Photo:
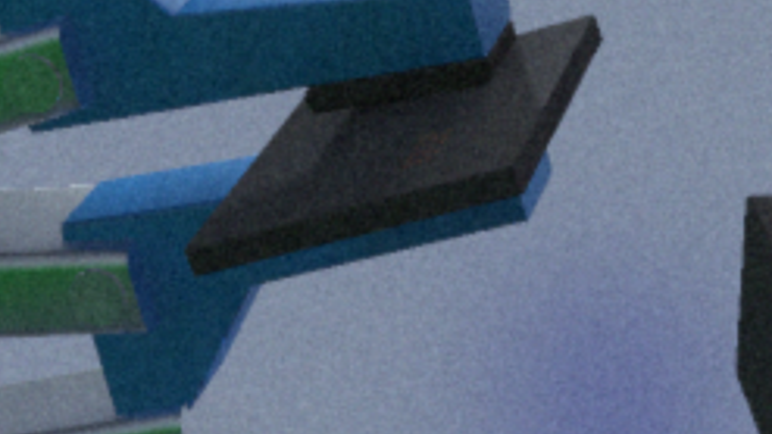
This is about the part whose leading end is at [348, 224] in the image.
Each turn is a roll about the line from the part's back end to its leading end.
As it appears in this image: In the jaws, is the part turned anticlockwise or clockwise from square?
Anticlockwise
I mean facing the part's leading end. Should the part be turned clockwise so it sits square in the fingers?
Yes
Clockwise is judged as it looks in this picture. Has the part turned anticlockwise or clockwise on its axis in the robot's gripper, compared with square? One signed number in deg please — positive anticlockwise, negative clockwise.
+5
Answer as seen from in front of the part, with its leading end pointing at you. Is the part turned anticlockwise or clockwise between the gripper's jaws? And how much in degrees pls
Anticlockwise, 5°
